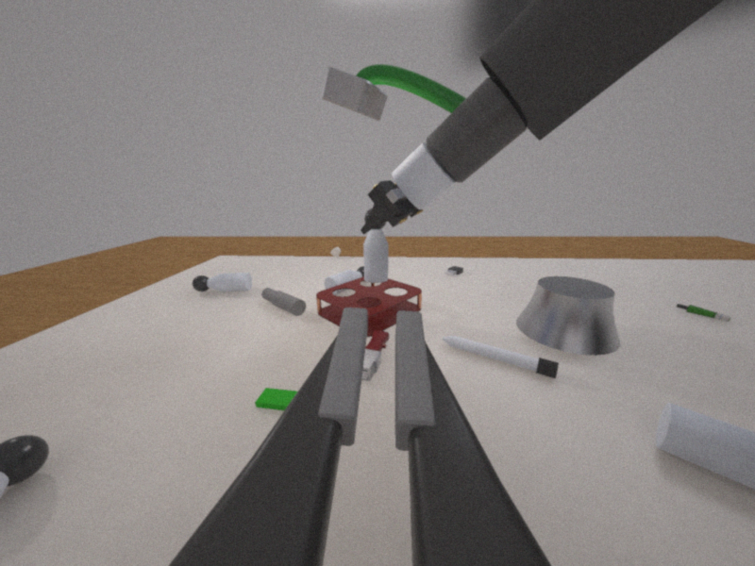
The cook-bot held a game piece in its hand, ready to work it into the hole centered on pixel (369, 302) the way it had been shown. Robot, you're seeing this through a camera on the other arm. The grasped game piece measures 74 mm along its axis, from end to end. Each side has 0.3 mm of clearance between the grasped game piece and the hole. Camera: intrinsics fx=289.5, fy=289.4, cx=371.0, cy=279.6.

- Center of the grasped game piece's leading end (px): (376, 279)
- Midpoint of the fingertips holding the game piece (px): (368, 229)
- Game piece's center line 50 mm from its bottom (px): (375, 231)
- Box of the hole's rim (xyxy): [356, 297, 381, 307]
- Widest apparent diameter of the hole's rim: 25 px
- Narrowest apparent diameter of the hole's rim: 10 px
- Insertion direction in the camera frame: [0.02, 0.94, 0.34]
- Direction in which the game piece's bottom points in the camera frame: [0.01, 0.94, 0.33]
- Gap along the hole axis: 19 mm
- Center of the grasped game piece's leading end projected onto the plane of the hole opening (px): (376, 295)

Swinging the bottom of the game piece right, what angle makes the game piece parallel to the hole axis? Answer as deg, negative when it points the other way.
1

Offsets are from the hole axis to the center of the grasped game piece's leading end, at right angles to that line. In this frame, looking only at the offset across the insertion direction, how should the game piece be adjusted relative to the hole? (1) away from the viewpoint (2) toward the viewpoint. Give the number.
2

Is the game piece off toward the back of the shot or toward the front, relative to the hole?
Toward the back

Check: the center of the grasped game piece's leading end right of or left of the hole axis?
Right

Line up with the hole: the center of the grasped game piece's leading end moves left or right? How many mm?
Left, 8 mm
